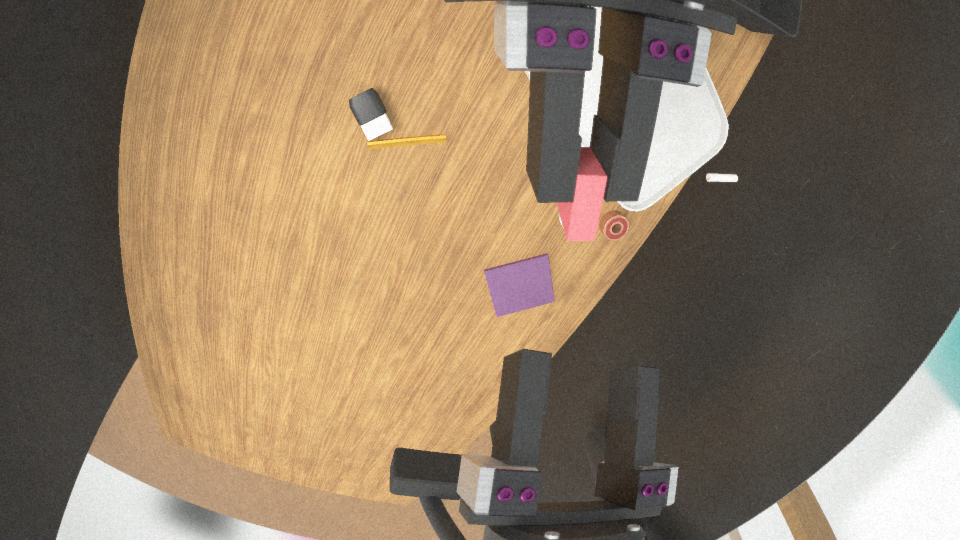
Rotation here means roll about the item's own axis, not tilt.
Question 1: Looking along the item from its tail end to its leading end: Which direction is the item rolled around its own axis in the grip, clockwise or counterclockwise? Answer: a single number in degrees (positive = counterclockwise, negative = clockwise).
-4
